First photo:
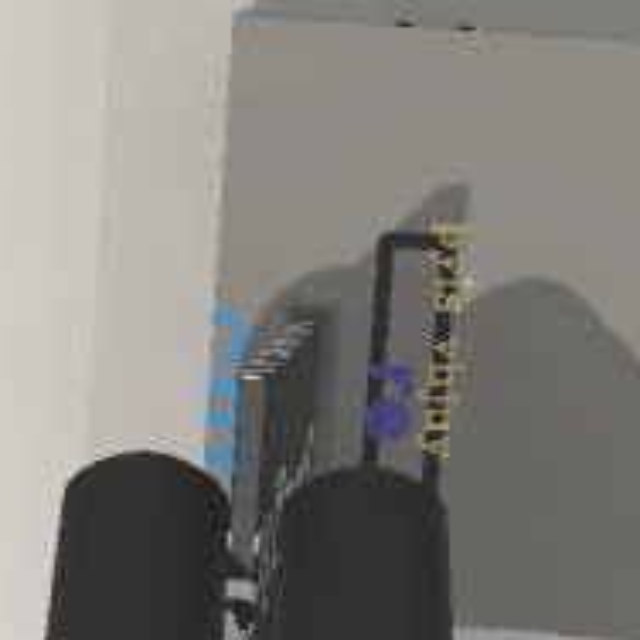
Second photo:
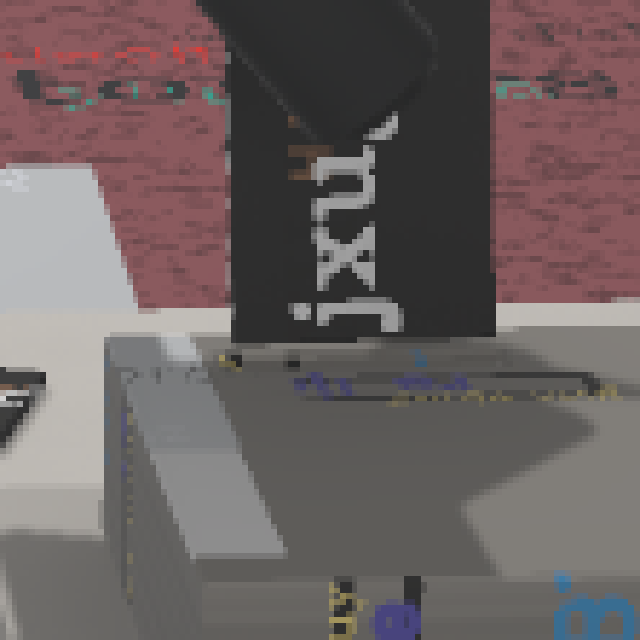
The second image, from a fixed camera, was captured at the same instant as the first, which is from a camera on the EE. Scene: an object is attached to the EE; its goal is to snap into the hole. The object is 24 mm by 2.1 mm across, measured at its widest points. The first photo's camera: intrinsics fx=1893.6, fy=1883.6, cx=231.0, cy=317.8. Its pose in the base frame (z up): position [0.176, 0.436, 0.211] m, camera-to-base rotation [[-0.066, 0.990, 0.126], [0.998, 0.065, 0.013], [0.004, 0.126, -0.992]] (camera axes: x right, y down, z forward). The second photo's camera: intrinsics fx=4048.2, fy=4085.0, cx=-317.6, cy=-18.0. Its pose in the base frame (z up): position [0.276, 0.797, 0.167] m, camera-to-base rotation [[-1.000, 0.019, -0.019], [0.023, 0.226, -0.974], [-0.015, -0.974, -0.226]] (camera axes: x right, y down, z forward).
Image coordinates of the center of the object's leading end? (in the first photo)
(299, 455)
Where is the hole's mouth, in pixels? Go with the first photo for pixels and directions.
(302, 454)
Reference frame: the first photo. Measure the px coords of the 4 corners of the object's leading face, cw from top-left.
(297, 317), (322, 319), (302, 591), (278, 589)
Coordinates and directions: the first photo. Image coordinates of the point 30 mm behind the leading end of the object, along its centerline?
(246, 538)
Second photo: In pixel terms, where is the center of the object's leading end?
(362, 340)
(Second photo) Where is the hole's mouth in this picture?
(360, 358)
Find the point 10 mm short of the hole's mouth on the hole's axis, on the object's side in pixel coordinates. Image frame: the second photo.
(363, 252)
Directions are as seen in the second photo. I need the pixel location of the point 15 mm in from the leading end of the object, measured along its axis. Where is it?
(359, 175)
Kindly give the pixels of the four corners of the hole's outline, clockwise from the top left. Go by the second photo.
(217, 354), (495, 348), (505, 361), (223, 367)
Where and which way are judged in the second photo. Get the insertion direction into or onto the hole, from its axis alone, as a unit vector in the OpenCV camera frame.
[0.01, 0.97, 0.23]
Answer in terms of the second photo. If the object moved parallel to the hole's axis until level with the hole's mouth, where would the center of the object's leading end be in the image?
(361, 357)
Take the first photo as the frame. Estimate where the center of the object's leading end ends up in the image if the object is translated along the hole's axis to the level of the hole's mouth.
(299, 452)
